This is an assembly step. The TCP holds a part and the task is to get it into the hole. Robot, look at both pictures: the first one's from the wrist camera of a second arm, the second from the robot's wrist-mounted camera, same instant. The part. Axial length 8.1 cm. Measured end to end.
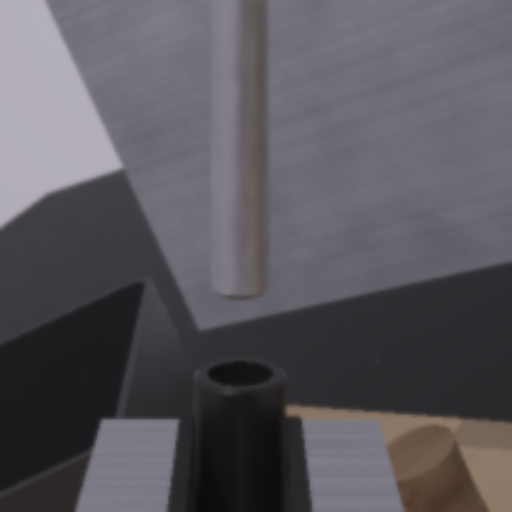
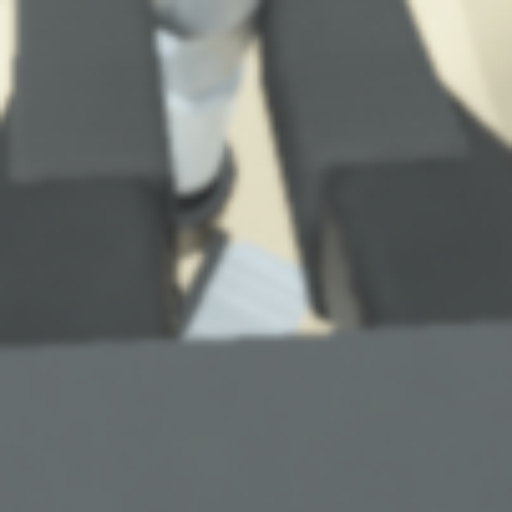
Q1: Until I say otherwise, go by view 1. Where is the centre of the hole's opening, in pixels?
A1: (240, 373)

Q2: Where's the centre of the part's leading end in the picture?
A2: (240, 292)

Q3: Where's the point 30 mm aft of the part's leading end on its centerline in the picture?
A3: (240, 20)

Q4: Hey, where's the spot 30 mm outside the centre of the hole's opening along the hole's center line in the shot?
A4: (240, 99)

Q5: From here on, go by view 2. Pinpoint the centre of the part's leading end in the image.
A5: (180, 152)

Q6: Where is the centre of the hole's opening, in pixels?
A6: (177, 170)

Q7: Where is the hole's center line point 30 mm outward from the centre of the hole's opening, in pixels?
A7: (188, 106)

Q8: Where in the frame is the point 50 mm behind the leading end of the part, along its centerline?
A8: (204, 16)

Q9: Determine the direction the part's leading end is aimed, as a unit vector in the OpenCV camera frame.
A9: [0.02, 0.34, 0.94]

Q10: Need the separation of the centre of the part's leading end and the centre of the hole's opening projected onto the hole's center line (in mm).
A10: 8.8 mm

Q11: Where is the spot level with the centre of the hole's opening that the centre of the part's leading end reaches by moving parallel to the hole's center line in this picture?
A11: (177, 169)

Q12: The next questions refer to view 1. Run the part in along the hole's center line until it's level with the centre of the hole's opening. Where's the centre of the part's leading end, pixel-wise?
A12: (240, 373)

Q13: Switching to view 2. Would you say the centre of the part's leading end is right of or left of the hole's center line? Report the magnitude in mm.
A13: 0.0 mm

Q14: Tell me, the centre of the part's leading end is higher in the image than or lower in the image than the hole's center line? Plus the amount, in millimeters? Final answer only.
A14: Higher, 0.1 mm
